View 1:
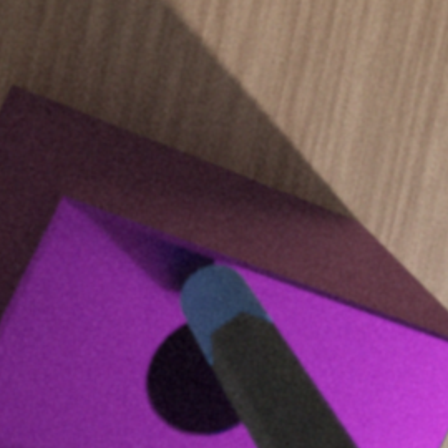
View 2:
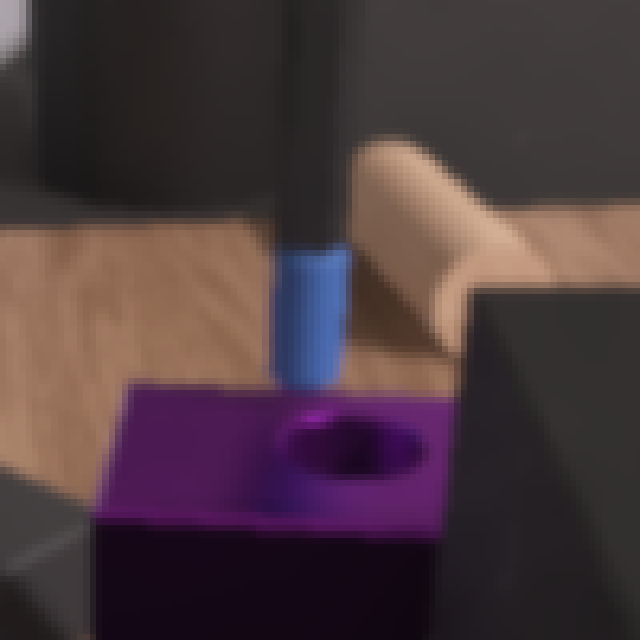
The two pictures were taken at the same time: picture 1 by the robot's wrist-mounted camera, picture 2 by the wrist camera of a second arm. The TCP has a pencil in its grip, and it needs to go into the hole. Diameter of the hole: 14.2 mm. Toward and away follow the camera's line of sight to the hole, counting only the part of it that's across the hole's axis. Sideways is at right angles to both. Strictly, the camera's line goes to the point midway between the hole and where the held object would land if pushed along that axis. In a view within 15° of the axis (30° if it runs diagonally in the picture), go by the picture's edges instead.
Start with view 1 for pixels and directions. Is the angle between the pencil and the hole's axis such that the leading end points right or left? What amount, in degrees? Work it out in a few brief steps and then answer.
Leading end at (212,294)
30 mm back along its center line: (280,405)
If it were straight, that would be at (282,404)
The difference has a component of 2.3 px left
At about 11.25 px/mm, that's 2.3 / 11.25 = 0.2 mm
Its tail end leans asin(0.2 / 30) = 0° that way
So: 0 deg
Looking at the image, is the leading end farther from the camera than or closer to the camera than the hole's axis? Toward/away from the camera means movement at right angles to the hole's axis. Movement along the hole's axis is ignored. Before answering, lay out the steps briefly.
View 1: leading end at (212,294), hole at (212,375)
View 2: leading end at (302,381), hole at (352,445)
Let g be the gap along the axis, d the offset away from view 1's camera, and s the offset to the right in view 1
s ≈ 4.4 mm
In view 1 it looks -7.7 mm out along the axis: 0.44 g + 0.9 d - 0.02 s = -7.7
In view 2 it looks 6.2 mm out along the axis: 0.9 g - 0.25 d + 0.37 s = 6.2
Solving: g = 2.4 mm, d = -9.6 mm
So: closer
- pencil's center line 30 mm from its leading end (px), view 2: (318,89)
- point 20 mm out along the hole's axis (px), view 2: (366,251)
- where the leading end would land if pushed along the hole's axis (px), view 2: (301,402)
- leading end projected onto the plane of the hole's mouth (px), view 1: (208,286)
